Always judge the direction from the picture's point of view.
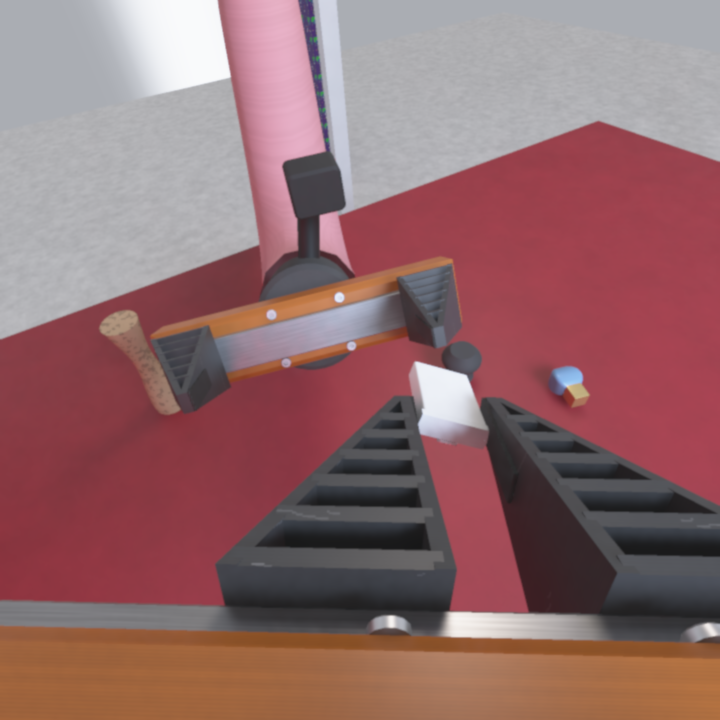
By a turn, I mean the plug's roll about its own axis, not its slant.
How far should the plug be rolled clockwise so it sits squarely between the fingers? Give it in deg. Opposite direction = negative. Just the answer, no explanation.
-16

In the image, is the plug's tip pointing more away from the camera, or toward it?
away

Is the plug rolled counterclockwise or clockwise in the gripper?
clockwise
